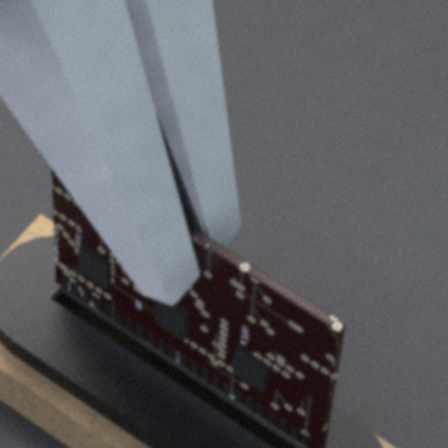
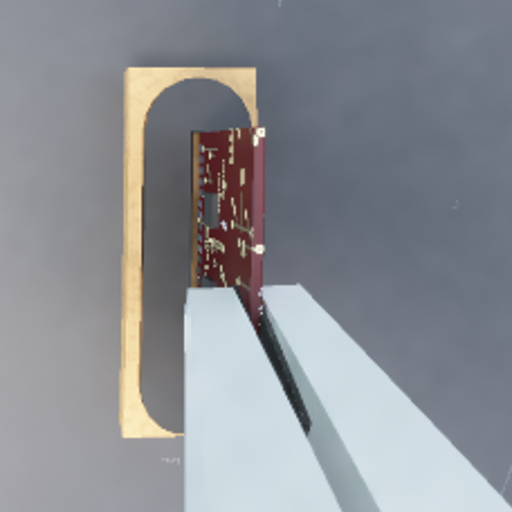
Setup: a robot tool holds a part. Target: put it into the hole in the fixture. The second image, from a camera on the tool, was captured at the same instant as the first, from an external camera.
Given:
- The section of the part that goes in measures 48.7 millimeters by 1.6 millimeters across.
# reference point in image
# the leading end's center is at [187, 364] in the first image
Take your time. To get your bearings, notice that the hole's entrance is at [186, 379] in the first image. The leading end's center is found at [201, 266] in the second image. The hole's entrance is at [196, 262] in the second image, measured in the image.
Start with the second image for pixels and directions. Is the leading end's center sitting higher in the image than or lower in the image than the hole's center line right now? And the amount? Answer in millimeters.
lower, 0.1 mm

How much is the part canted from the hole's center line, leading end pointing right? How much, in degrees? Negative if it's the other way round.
-0.2
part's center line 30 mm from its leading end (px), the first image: [193, 260]
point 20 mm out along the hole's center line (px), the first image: [192, 314]
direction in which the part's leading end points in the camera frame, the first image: [-0.03, 0.54, 0.84]
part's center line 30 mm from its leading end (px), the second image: [242, 301]
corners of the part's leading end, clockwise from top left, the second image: [198, 135], [207, 135], [200, 389], [192, 389]
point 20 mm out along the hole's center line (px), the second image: [219, 280]
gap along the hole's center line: 4.7 mm
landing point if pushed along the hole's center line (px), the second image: [196, 262]
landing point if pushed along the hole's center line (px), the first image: [186, 379]

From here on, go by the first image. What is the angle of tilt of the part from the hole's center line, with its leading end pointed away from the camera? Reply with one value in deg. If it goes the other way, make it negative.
-0.2
